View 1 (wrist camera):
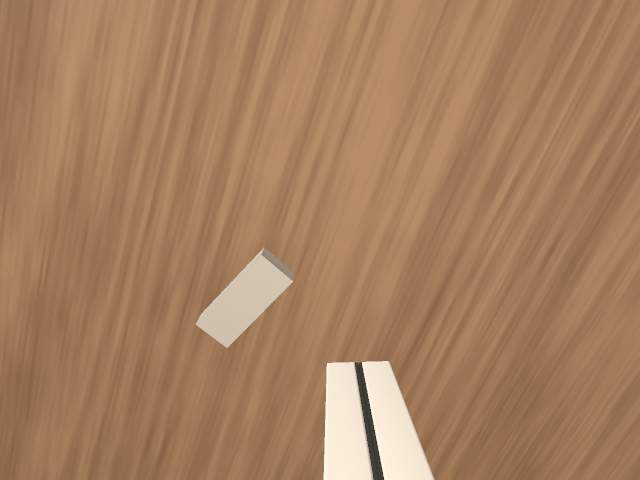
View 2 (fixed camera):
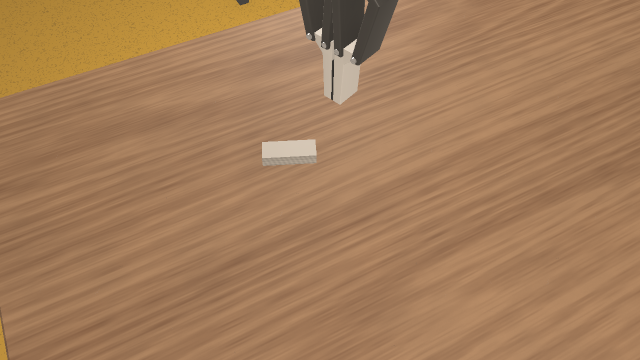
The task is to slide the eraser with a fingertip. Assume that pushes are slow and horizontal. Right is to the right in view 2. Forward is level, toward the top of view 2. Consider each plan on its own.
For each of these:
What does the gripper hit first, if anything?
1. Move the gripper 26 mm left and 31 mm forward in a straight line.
Nothing
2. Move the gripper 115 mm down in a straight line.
The table
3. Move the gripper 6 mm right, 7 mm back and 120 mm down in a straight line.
The table
